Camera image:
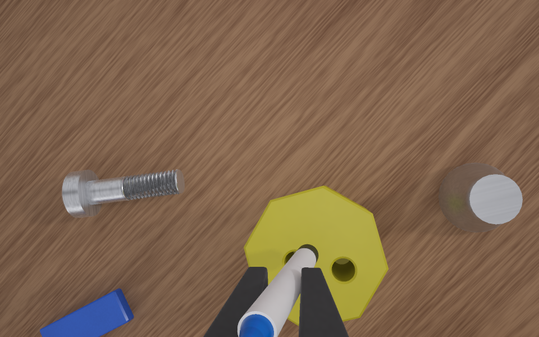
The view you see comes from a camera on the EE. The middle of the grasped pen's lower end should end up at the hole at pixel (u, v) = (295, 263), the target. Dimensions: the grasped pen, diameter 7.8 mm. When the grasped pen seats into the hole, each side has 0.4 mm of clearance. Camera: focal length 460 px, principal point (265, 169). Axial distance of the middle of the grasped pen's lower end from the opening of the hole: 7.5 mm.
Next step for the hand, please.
Swing the grasped pen's tail end 4° right and 2° toward the top of the picture, pivoting on its leading end. Shift the grasped pen 5.1 mm left and 4.4 mm toward the bottom of the picture. Then slide it straight in.
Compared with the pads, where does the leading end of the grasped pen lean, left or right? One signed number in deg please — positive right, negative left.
7
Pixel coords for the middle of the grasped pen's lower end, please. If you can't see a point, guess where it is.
(307, 254)
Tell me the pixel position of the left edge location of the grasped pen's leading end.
(299, 254)
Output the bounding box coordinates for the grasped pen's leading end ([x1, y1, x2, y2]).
[299, 246, 316, 262]
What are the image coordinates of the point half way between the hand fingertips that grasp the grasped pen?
(284, 282)
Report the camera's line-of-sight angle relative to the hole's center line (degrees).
11
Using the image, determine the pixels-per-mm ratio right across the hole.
2.7
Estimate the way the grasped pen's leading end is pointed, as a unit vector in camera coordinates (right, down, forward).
[0.21, -0.01, 0.98]
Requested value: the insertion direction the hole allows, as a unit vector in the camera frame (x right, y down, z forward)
[0.14, 0.03, 0.99]
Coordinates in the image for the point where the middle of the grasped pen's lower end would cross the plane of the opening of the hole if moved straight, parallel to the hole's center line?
(309, 251)
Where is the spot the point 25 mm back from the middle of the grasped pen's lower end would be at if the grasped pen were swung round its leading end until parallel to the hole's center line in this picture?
(303, 267)
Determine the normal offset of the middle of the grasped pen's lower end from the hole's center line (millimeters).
6.7
